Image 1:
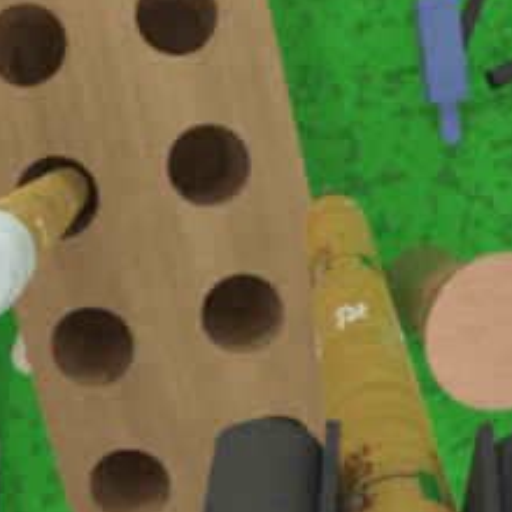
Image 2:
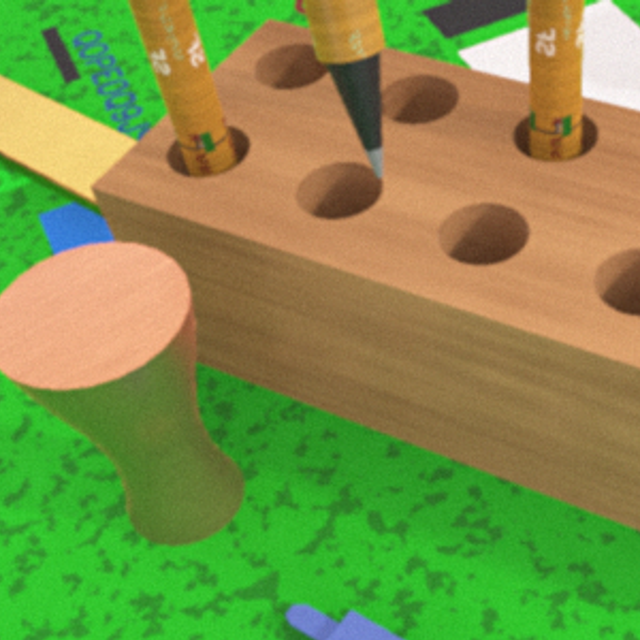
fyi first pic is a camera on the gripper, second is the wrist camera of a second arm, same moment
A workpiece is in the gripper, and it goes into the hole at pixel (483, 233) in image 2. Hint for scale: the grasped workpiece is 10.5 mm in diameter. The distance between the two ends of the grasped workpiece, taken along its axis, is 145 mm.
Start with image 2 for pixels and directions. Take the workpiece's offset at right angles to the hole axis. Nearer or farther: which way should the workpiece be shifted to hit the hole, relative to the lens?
Farther

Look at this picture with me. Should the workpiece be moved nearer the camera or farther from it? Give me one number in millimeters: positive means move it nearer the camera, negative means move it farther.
-11.5 mm

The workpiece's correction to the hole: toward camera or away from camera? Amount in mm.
Away from camera, 11.5 mm.

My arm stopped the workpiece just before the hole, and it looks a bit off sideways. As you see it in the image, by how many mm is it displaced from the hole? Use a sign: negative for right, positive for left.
+17.0 mm

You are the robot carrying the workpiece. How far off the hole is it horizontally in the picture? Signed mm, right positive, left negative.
-17.0 mm

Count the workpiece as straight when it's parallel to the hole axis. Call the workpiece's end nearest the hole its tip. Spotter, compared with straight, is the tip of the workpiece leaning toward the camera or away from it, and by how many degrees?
Toward the camera, 15°

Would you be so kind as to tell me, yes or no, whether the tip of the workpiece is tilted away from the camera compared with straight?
No

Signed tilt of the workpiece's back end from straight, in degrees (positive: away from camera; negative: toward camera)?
+15°

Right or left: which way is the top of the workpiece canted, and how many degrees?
Left, 4 degrees

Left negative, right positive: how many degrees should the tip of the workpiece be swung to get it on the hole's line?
-4°
